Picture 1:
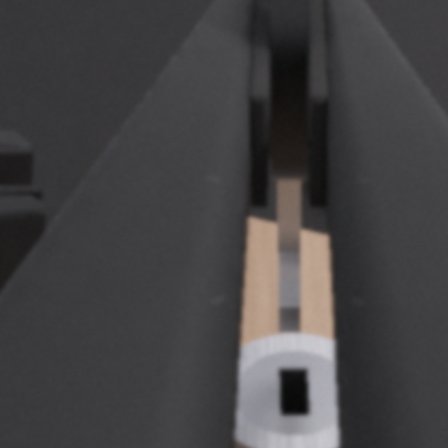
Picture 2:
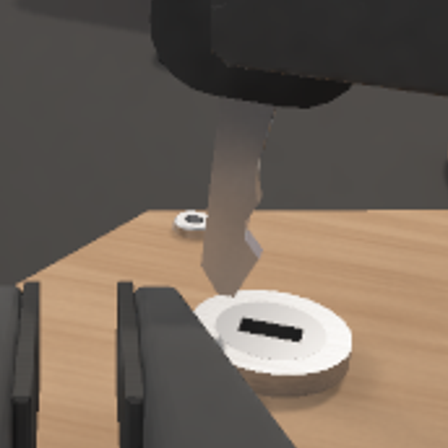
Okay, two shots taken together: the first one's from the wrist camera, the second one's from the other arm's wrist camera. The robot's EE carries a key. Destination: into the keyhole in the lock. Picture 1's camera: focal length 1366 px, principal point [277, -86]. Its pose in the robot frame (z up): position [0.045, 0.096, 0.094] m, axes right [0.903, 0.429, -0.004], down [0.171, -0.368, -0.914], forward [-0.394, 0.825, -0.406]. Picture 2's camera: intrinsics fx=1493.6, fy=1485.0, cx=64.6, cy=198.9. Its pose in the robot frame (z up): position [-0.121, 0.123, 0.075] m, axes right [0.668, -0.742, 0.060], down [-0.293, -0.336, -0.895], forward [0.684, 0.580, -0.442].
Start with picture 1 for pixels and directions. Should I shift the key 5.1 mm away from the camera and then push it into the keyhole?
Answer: Not yet. That move goes the wrong way. Shift the key 5.1 mm towards the camera. Then guide it straight in.
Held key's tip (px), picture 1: [289, 327]
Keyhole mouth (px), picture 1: [294, 391]
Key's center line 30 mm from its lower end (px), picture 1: [289, 80]
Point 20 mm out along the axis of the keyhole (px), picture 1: [294, 232]
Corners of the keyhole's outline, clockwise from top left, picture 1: [278, 368], [307, 368], [310, 415], [280, 416]
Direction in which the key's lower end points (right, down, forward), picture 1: [0.00, 0.91, 0.41]
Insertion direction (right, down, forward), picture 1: [0.00, 0.91, 0.41]
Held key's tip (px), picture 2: [227, 290]
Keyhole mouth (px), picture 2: [270, 330]
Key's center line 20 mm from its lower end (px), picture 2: [249, 119]
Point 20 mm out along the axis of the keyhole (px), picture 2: [294, 162]
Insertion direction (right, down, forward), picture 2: [-0.06, 0.90, 0.44]
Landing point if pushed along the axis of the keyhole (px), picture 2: [223, 323]
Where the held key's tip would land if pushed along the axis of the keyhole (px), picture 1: [289, 357]

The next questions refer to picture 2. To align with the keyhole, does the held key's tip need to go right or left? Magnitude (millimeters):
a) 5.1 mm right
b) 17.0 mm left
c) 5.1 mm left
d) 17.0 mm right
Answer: a

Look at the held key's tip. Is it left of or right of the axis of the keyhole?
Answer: Left
